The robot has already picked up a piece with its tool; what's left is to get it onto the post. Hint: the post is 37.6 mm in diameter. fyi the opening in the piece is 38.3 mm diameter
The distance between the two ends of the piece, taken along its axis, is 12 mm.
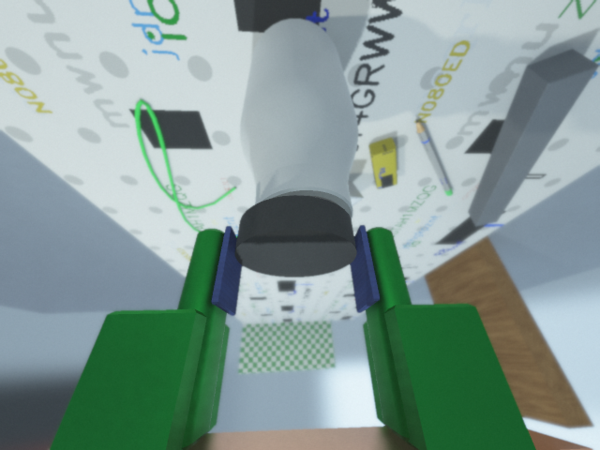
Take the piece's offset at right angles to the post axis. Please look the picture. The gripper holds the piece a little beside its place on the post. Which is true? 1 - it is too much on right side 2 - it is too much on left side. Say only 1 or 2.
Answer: 2
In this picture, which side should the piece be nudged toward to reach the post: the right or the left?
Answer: It should be nudged toward the right.
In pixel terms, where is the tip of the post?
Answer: [304, 221]
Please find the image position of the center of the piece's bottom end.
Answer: [296, 229]
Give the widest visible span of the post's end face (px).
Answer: 95
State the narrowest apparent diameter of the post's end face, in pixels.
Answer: 52
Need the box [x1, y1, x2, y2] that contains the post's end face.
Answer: [256, 190, 351, 242]
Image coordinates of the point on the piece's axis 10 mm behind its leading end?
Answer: [296, 253]
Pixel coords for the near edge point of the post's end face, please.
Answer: [303, 190]
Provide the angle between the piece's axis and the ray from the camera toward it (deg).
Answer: 60
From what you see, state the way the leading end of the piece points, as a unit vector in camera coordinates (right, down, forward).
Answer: [-0.02, -0.85, 0.53]
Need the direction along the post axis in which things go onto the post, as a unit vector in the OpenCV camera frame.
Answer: [-0.05, -0.85, 0.53]
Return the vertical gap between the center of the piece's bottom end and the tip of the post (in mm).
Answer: 3
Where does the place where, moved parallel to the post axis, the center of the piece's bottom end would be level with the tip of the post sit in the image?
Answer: [296, 222]
